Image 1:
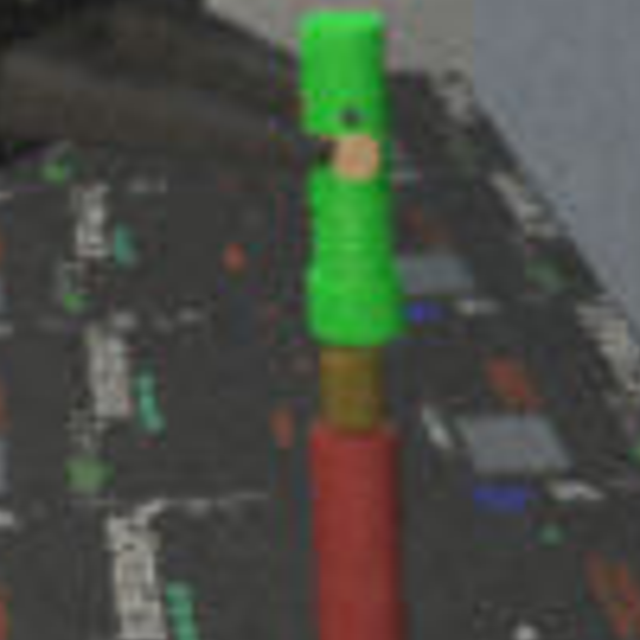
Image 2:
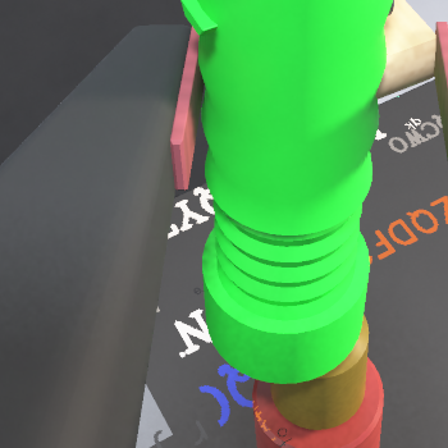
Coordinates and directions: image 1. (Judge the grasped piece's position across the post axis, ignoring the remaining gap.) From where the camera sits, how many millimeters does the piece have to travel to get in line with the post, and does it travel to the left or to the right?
2 mm, to the left
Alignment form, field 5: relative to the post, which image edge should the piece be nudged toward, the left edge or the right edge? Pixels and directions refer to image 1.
Left edge
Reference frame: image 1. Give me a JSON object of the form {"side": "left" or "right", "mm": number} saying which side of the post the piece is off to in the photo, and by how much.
{"side": "right", "mm": 2}
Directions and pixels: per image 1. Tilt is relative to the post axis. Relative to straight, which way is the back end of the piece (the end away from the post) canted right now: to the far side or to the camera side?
Camera side
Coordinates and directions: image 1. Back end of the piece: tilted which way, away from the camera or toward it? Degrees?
Toward the camera, 2°
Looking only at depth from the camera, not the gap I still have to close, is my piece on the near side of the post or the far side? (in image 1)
It's on the far side.
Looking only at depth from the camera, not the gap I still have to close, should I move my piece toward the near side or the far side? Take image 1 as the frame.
Toward the near side.
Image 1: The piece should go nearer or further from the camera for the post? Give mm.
Nearer, 4 mm.
